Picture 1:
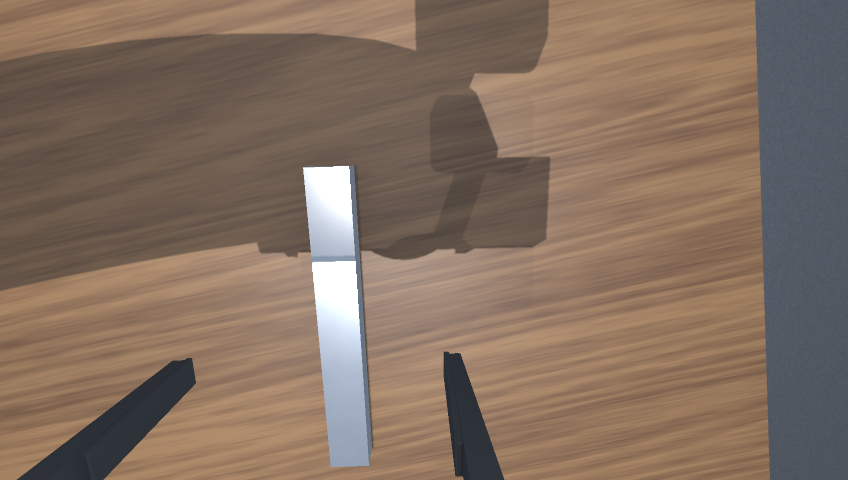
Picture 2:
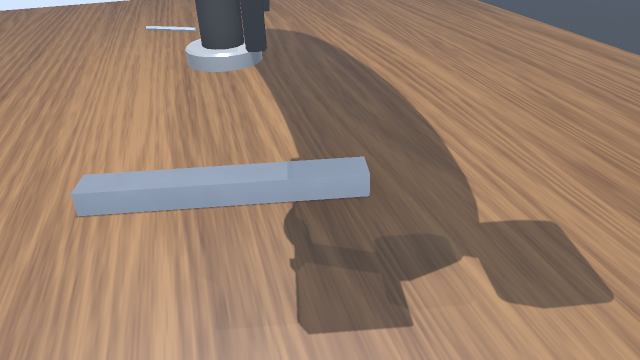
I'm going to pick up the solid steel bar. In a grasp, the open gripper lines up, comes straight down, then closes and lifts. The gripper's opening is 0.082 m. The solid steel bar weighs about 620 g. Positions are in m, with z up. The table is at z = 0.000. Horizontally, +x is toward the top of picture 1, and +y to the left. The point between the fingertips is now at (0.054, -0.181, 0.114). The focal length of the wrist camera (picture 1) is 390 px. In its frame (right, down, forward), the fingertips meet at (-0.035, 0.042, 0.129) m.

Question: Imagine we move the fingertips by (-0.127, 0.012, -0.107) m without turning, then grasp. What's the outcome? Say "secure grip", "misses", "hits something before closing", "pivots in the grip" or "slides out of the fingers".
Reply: pivots in the grip
